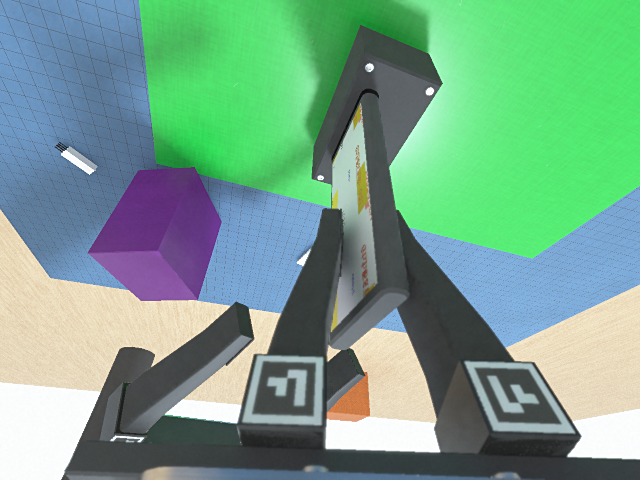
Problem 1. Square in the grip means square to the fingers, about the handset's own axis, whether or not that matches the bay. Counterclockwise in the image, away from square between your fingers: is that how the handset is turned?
No
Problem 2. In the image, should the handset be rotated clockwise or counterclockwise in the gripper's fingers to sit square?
counterclockwise
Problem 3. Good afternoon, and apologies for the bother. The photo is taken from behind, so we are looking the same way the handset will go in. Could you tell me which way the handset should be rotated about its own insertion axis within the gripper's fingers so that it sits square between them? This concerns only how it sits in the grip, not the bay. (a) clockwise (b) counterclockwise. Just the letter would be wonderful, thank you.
b
